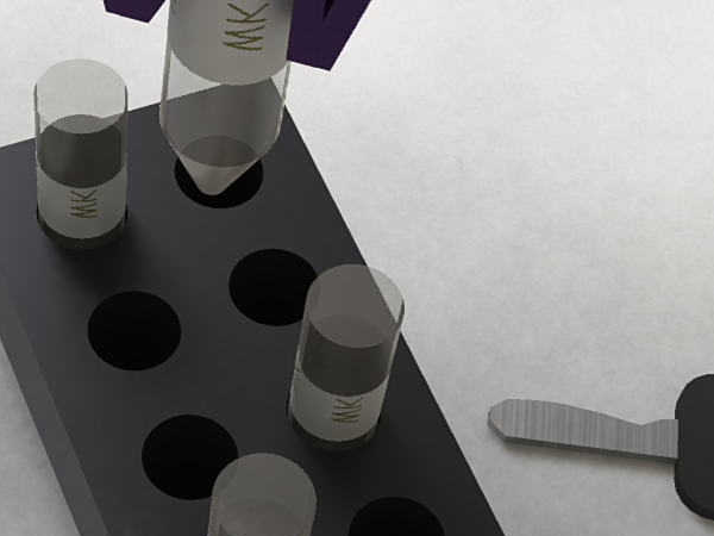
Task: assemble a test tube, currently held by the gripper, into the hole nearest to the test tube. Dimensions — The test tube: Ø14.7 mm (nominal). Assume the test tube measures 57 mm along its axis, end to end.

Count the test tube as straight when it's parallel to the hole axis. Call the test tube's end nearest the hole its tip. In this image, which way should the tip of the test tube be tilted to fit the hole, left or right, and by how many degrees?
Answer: Right, 2 degrees
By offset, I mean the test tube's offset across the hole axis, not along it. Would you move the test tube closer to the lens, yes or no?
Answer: No
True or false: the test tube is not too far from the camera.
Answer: True
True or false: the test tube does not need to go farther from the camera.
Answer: False
